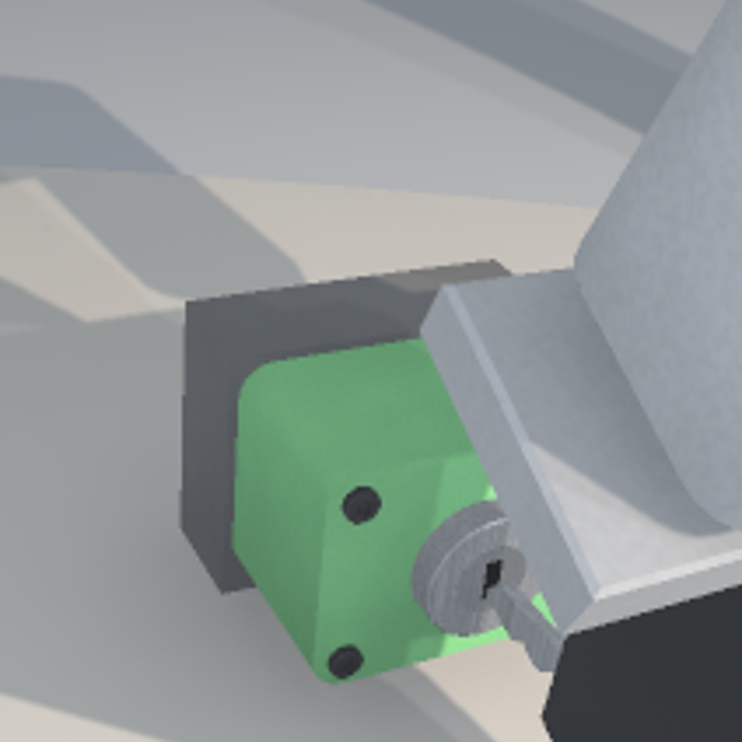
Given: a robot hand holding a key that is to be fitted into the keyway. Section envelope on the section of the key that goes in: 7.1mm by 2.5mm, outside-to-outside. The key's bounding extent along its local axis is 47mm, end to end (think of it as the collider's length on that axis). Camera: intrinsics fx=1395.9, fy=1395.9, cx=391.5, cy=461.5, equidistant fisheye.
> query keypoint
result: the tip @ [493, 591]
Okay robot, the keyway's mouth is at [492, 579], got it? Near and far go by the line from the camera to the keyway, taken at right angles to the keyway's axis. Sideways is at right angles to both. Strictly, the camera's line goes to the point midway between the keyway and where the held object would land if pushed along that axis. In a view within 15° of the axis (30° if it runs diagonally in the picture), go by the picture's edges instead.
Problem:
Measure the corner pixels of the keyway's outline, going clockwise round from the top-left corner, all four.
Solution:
[487, 563], [503, 559], [496, 595], [480, 600]
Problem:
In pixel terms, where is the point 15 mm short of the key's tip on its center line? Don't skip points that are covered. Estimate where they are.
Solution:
[544, 647]
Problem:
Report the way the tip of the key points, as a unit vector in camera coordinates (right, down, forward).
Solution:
[-0.47, -0.52, 0.71]
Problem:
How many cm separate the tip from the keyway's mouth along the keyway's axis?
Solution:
0.2 cm
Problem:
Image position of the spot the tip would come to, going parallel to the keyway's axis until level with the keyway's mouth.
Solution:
[486, 582]
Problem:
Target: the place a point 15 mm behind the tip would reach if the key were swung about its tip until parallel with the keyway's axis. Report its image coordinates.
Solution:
[543, 648]
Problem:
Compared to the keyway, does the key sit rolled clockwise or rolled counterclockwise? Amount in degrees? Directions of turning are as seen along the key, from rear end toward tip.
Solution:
Unclear from this view: probably between 10 degrees clockwise and 20 degrees counterclockwise. A closer look or another angle would help.
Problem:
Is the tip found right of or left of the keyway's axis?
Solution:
left
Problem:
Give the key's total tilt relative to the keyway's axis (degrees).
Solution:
1 degree
